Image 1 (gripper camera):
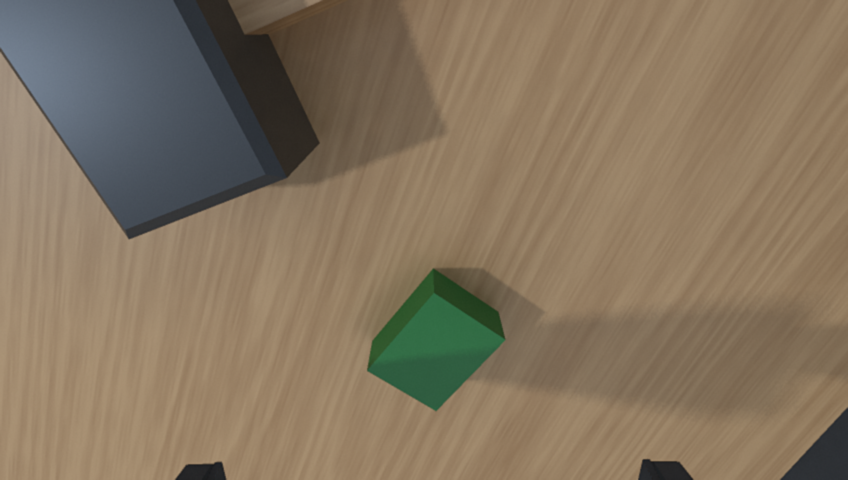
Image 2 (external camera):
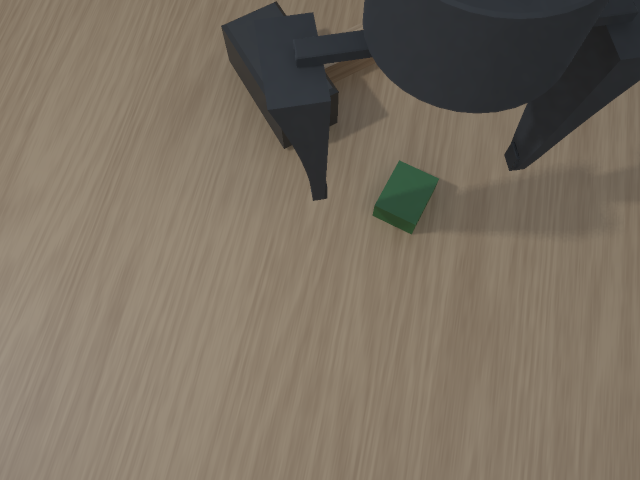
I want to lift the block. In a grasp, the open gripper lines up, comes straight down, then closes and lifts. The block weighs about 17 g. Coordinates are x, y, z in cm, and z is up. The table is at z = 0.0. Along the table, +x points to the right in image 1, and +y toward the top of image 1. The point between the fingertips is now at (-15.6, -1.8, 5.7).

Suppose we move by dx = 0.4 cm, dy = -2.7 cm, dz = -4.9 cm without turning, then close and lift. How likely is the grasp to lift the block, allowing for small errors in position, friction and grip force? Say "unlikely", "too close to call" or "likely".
unlikely

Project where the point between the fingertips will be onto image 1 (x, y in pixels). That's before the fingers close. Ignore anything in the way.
(439, 417)

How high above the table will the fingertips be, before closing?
0.8 cm

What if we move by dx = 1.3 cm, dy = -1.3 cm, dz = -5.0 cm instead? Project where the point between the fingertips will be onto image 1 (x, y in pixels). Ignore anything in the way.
(466, 386)
